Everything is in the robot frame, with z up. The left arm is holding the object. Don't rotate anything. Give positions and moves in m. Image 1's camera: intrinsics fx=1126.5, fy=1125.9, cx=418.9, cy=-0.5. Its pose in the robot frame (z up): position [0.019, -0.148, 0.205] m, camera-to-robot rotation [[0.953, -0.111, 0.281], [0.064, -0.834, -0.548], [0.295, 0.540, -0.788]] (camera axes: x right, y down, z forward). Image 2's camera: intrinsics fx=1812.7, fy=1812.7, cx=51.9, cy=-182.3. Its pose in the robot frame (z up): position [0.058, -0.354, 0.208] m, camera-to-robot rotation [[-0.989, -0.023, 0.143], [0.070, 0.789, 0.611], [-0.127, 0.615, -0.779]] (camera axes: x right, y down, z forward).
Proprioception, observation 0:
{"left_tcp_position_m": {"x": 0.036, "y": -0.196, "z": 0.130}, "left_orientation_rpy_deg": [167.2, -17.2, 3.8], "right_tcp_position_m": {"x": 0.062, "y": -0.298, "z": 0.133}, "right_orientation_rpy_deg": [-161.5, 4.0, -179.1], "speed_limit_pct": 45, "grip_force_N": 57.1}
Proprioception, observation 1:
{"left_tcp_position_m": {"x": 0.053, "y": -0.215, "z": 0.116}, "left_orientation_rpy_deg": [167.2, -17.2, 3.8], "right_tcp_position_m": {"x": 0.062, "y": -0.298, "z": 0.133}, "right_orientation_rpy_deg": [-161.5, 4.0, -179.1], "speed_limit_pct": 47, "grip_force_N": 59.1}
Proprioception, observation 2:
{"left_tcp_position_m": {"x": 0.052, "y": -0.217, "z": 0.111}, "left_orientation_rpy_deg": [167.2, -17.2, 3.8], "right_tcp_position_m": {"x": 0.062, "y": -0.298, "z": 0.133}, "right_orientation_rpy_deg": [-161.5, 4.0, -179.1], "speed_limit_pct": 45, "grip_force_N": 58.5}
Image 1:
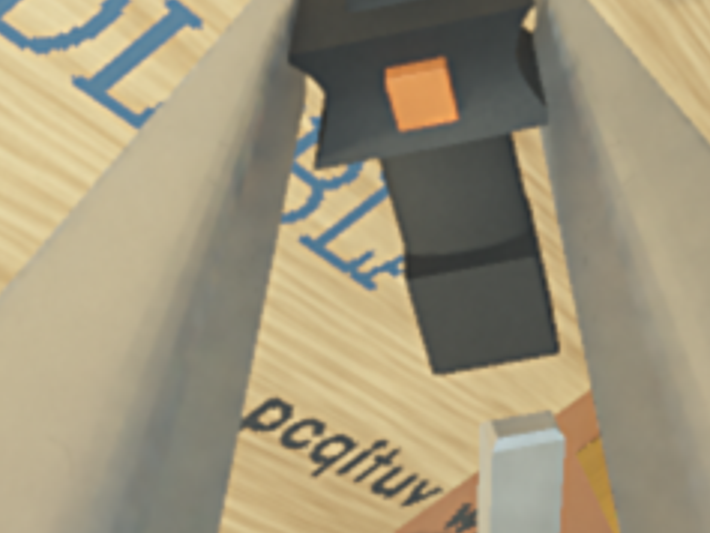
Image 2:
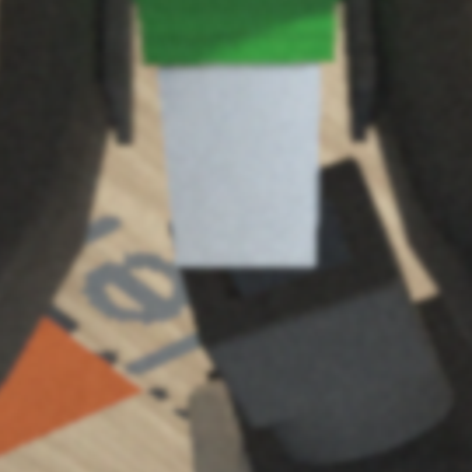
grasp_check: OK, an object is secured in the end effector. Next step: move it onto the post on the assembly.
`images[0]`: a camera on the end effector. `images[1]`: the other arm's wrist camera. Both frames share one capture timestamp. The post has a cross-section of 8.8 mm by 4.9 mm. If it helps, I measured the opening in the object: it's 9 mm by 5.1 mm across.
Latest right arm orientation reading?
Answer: [-161.5, 4.0, -179.1]
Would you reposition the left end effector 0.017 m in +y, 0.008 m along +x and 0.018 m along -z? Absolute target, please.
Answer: {"x": 0.060, "y": -0.200, "z": 0.093}
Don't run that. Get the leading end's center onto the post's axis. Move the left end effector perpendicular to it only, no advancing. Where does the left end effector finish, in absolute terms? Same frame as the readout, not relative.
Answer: {"x": 0.054, "y": -0.216, "z": 0.115}
